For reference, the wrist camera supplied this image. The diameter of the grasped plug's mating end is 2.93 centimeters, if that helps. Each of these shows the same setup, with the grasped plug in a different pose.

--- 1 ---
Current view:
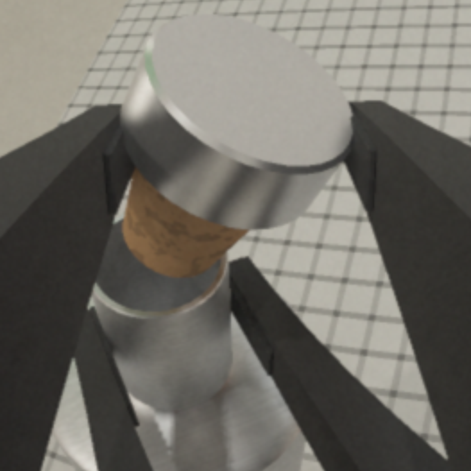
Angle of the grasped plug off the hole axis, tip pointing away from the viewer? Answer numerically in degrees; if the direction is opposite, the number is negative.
6

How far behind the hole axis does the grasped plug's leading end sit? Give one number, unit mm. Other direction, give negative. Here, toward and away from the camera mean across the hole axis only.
1

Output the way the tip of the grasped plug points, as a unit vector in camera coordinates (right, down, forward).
[-0.40, 0.71, 0.58]

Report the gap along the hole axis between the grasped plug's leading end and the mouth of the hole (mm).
5

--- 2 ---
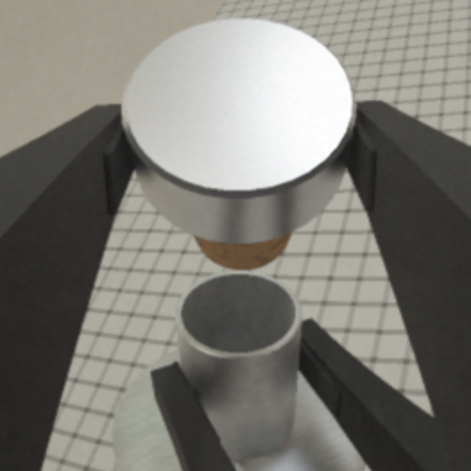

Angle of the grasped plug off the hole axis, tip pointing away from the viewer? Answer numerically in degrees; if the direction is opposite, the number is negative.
23

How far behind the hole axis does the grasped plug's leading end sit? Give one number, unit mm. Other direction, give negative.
-3

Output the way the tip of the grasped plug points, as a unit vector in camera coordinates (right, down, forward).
[0.01, 0.64, 0.77]

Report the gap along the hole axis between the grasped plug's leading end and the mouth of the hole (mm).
29
